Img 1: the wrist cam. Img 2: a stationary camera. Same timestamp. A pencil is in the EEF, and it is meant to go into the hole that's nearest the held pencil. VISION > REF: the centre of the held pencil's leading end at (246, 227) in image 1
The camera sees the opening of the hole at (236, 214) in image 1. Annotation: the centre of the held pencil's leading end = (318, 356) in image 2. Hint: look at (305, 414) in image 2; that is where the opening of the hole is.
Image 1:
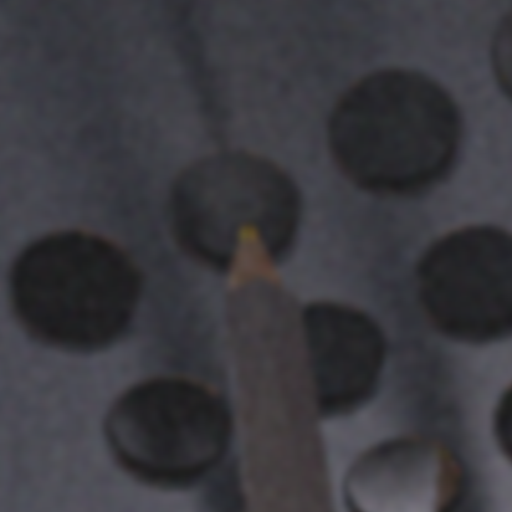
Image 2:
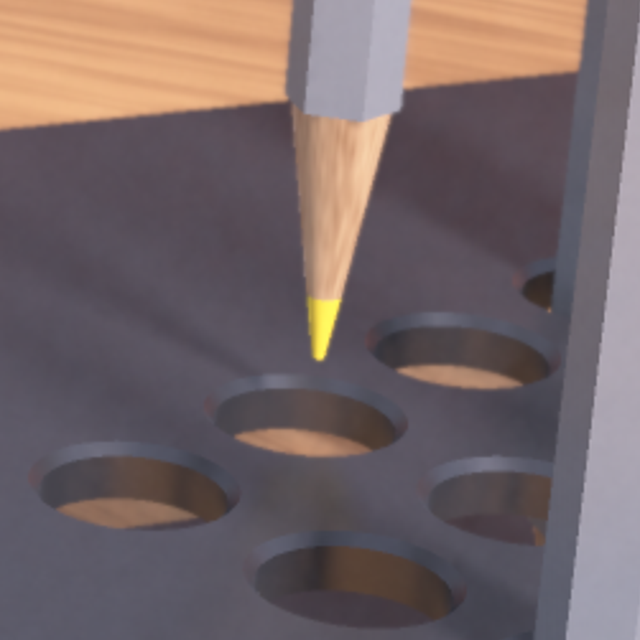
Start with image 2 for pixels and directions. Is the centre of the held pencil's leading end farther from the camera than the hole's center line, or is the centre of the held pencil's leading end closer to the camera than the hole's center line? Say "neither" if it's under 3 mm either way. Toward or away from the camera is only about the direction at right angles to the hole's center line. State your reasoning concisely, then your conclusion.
Image 2: leading end at (318, 356), hole at (305, 414)
Image 1: leading end at (246, 227), hole at (236, 214)
Let g be the gap along the axis, d the offset away from image 2's camera, and s the offset to the right in image 2
s ≈ 0.4 mm
In image 2 it looks 3.6 mm out along the axis: 0.92 g + 0.39 d = 3.6
In image 1 it looks 1.2 mm out along the axis: 0.42 g - 0.77 d + 0.48 s = 1.2
Solving: g = 3.6 mm, d = 0.7 mm
Answer: neither
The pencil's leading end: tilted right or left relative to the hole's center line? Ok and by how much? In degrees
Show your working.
Leading end at (318, 356)
20 mm back along its center line: (346, 54)
If it were straight, that would be at (346, 54)
The difference has a component of 0.0 px left
At about 16.65 px/mm, that's 0.0 / 16.65 = 0.0 mm
Its rear end leans asin(0.0 / 20) = 0° that way
Answer: 0°
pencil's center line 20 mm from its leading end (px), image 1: (263, 330)
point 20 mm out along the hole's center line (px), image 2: (333, 114)
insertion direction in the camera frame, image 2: [-0.04, 0.94, 0.34]
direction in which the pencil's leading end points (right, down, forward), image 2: [-0.04, 0.94, 0.34]
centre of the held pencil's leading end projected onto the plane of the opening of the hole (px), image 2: (313, 410)
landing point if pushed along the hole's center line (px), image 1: (244, 209)
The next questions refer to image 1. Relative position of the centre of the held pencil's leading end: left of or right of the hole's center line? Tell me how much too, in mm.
0.7 mm right
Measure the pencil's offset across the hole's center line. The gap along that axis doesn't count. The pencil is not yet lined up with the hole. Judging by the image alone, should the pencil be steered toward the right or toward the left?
Toward the left
